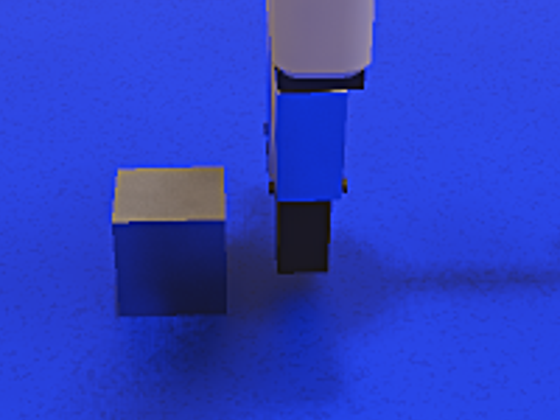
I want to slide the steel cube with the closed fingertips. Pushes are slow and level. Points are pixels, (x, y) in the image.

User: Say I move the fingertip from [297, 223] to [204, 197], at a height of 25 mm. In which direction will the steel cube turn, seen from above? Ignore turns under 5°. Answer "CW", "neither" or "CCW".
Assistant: CCW
